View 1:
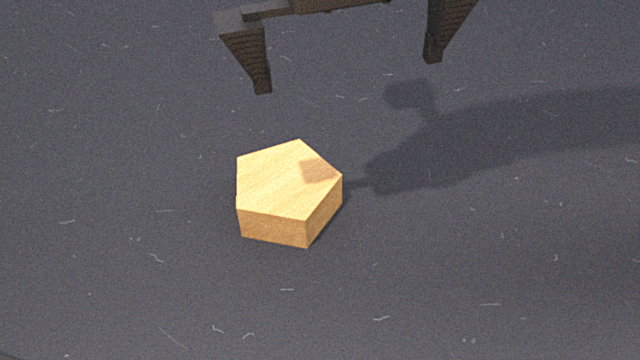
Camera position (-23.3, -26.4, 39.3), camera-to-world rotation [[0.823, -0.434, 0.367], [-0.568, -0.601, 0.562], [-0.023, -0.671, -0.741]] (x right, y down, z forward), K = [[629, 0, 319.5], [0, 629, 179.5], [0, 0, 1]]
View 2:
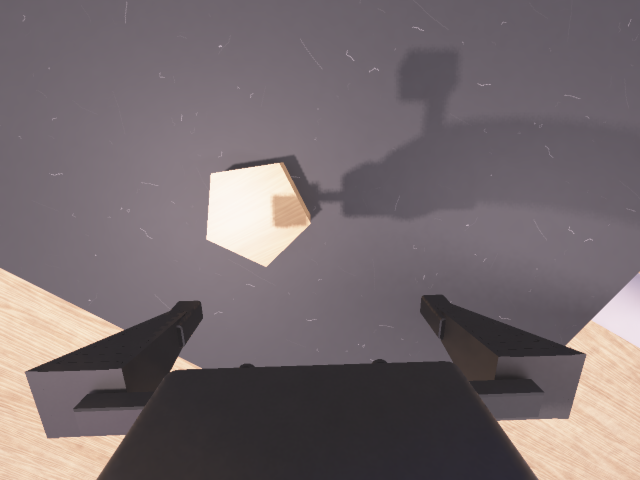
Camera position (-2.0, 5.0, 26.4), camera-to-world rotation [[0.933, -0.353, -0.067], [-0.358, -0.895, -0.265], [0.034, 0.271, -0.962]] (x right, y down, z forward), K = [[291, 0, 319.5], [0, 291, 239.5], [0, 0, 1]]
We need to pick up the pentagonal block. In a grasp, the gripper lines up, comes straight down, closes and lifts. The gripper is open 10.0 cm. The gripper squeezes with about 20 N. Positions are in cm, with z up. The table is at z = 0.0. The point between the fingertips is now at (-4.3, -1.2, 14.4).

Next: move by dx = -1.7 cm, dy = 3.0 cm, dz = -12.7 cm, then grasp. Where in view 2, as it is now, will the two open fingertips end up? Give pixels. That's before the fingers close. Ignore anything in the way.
(221, 212) and (338, 210)

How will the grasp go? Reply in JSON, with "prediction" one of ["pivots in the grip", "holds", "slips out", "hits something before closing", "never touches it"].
{"prediction": "hits something before closing"}
